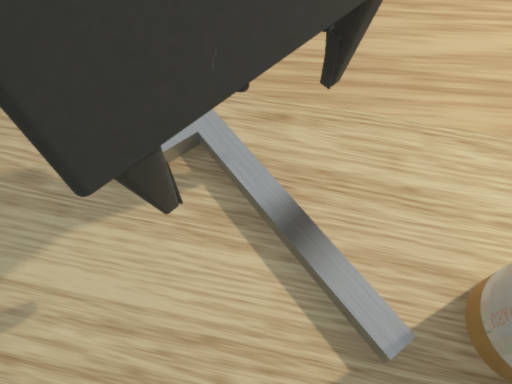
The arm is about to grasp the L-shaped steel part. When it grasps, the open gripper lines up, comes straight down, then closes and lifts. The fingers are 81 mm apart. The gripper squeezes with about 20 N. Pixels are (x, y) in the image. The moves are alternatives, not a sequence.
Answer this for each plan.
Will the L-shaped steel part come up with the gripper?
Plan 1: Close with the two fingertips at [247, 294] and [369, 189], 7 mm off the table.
Yes.
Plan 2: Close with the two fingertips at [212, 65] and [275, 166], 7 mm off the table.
No.
